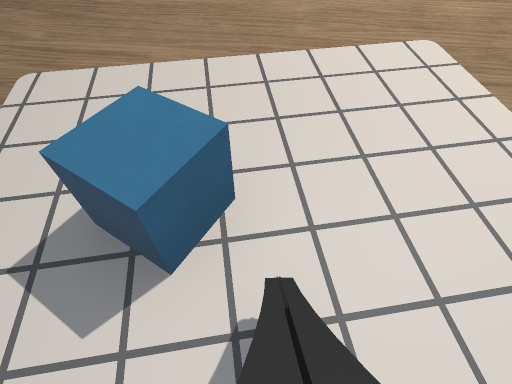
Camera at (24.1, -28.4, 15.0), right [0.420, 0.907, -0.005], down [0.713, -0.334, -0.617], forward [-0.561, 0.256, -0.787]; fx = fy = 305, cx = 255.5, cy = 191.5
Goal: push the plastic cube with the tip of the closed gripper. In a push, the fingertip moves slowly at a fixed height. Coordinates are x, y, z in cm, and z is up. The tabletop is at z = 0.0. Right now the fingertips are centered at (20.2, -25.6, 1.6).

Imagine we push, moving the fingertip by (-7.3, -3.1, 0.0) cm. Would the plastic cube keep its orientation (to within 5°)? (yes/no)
yes

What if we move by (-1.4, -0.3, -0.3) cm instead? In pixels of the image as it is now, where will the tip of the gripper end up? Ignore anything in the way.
(259, 272)
